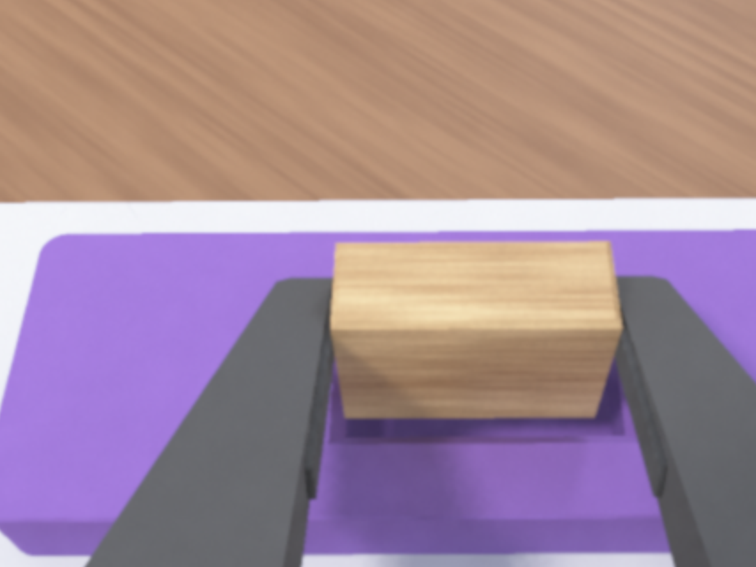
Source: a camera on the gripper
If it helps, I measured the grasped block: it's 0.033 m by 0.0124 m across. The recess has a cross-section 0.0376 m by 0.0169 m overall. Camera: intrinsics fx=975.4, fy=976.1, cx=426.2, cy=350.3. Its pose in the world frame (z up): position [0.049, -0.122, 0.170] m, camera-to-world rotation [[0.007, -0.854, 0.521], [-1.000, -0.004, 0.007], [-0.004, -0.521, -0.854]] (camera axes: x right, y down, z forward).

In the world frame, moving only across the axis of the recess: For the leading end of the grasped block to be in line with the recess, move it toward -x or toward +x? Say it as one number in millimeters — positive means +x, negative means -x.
+1.0

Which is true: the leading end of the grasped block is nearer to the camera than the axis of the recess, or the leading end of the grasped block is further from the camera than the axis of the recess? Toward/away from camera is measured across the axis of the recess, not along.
nearer

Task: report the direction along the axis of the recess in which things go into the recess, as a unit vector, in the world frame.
[0.00, 0.00, -1.00]

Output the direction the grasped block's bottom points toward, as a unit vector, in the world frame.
[0.00, 0.00, -1.00]

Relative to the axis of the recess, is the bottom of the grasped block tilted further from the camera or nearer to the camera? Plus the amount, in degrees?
0°

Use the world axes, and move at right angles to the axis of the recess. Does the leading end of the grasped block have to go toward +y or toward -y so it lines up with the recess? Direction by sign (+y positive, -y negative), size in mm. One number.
-2.2

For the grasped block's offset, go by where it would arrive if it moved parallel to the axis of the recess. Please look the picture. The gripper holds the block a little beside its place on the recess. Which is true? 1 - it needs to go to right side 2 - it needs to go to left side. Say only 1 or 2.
1

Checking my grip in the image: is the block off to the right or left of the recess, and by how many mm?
Left, 2.1 mm
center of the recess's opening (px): (484, 374)
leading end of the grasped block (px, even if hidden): (468, 380)
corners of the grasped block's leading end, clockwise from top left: (354, 346), (580, 345), (587, 414), (351, 415)
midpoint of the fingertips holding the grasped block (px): (470, 288)
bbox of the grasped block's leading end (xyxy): [351, 345, 587, 415]
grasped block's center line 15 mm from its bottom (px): (472, 319)
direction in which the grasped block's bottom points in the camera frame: [0.00, 0.52, 0.85]

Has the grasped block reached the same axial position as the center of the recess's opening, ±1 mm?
yes
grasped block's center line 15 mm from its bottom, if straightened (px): (472, 319)
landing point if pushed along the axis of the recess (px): (468, 380)
